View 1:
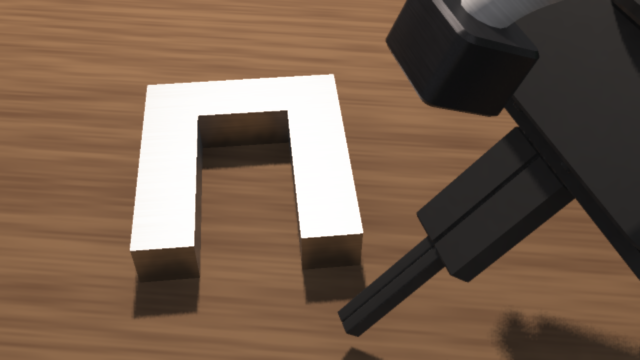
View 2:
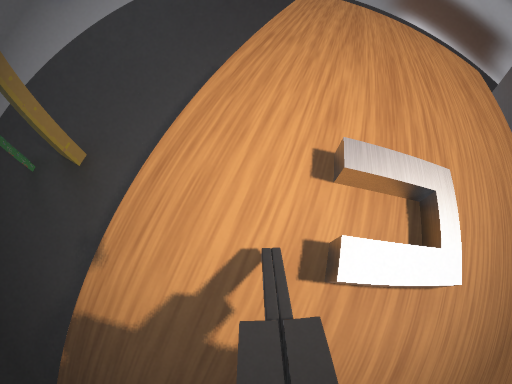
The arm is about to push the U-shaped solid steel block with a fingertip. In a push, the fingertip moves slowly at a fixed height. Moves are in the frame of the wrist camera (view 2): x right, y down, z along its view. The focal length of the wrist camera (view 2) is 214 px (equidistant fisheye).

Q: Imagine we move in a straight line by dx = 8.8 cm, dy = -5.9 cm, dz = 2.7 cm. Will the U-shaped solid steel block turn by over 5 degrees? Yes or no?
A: Yes

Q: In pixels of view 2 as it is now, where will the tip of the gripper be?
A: (374, 167)

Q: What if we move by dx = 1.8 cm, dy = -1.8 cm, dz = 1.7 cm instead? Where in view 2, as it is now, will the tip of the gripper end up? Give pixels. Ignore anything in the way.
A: (295, 221)

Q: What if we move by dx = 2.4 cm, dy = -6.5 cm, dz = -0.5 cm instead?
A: (310, 148)

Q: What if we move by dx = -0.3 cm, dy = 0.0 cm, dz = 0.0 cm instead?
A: (266, 253)
